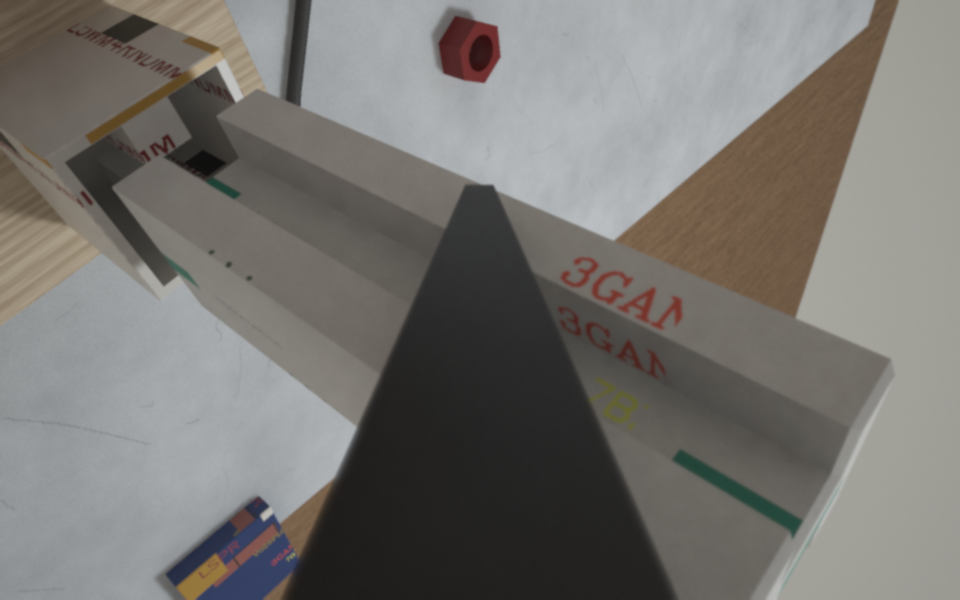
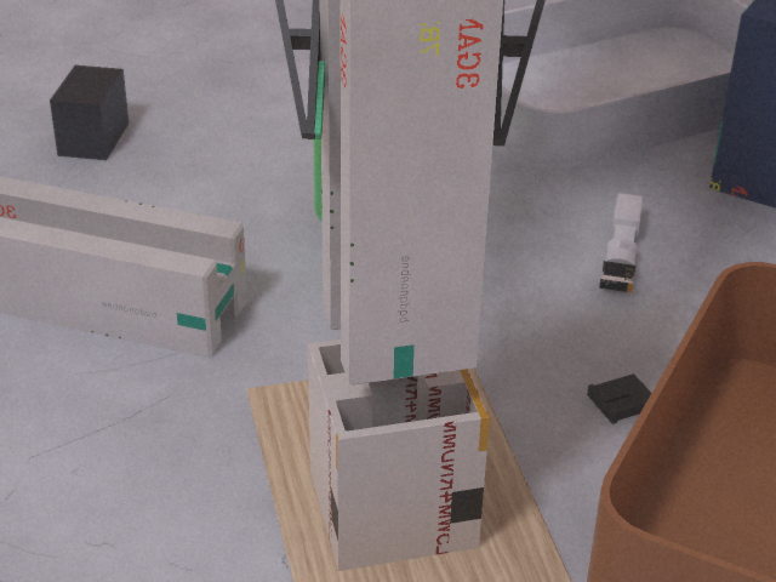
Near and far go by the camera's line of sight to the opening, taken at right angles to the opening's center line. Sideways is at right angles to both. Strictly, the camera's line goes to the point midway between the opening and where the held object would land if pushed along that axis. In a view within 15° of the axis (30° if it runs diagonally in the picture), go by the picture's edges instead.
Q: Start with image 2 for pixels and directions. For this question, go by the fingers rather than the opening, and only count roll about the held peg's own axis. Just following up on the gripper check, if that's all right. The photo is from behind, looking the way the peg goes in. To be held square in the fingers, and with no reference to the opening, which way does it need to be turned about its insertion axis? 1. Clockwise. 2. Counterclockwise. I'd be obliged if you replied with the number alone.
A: 1
